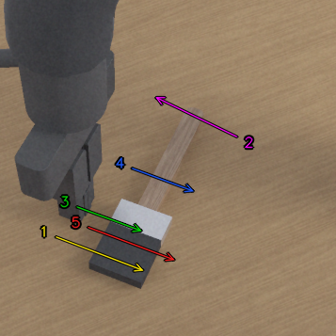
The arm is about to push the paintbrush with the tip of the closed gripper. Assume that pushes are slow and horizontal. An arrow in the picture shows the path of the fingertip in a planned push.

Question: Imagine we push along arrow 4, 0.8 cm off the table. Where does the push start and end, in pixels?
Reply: From [132, 168] to [192, 190]

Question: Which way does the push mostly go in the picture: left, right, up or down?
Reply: right

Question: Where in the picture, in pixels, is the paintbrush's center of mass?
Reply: [148, 207]

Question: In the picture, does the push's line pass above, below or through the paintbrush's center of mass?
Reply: Above it

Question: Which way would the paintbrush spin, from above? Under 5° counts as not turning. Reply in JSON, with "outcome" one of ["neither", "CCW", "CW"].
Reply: {"outcome": "CW"}
